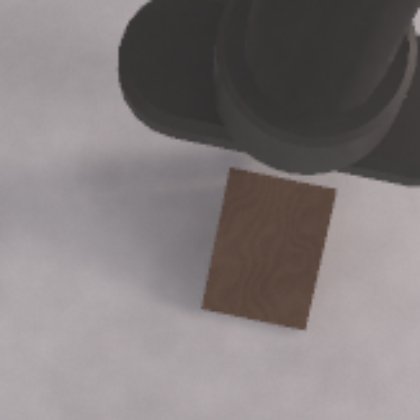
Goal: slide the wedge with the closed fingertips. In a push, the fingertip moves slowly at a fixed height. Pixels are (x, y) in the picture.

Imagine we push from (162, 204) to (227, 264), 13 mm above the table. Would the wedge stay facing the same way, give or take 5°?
No.
